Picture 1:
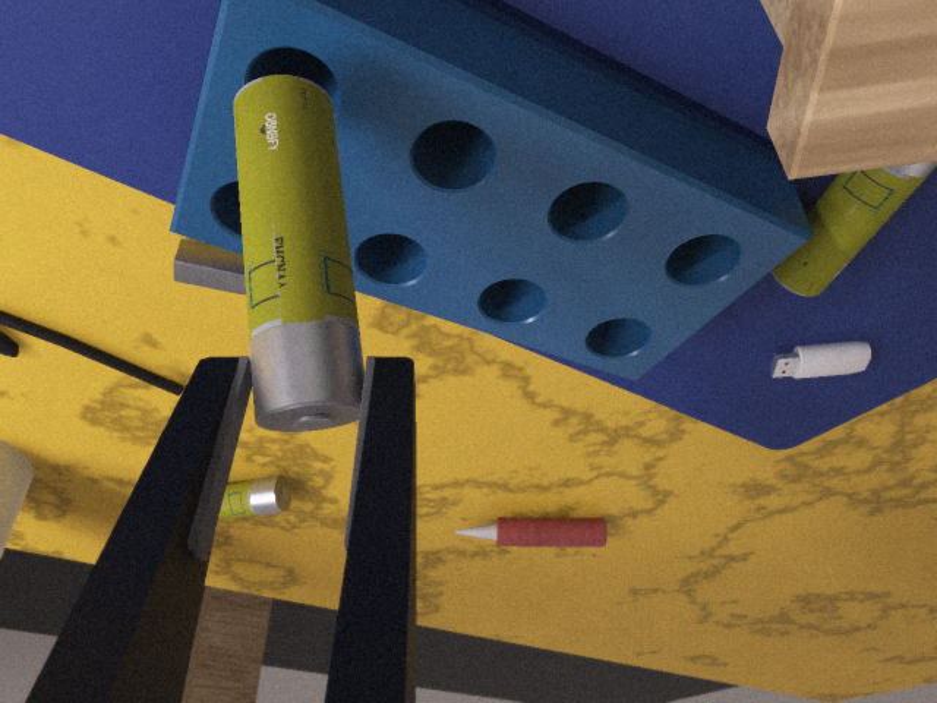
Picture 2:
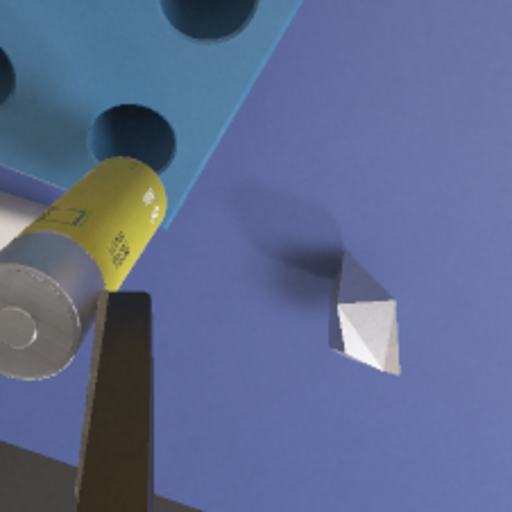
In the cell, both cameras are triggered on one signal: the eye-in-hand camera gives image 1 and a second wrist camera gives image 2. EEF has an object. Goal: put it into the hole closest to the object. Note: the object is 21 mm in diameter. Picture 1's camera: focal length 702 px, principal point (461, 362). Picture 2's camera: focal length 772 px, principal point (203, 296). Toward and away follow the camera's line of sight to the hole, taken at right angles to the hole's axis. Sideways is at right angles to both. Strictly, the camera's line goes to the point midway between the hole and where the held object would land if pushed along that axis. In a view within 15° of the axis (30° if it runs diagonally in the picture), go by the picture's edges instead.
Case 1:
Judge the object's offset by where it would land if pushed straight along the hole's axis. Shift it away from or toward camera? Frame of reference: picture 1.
Away
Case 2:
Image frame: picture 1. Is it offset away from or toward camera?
Toward
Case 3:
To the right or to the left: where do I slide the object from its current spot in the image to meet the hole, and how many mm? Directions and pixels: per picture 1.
To the right, 1.4 mm
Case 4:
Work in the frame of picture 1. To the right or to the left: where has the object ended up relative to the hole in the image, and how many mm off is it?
To the left, 1.4 mm
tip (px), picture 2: (124, 198)
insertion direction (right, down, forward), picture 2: [0.00, -0.68, 0.73]
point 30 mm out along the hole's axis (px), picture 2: (122, 215)
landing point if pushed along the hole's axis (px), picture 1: (293, 68)
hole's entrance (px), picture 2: (131, 143)
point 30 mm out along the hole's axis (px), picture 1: (274, 174)
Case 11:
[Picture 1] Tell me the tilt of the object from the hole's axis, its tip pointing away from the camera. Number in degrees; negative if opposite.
-14
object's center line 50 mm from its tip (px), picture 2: (57, 277)
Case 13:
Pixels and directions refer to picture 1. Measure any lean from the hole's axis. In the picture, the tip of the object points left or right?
left
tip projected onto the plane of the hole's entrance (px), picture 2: (129, 164)
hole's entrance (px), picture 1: (294, 92)
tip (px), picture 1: (283, 107)
